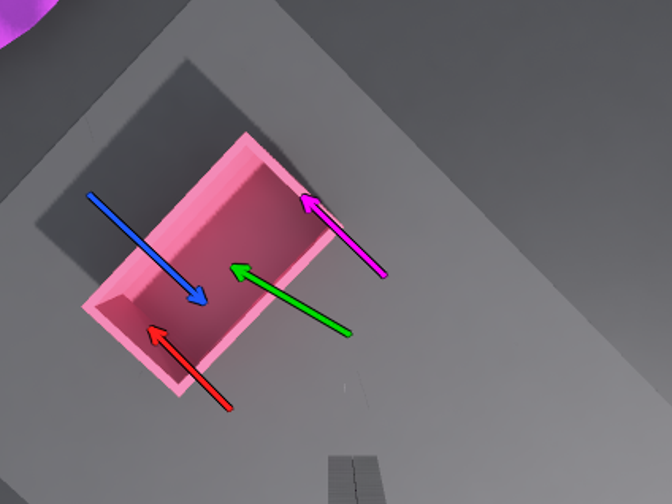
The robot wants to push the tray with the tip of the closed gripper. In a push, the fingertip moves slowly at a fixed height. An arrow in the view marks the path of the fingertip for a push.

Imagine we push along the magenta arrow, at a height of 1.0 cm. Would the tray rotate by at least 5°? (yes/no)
yes
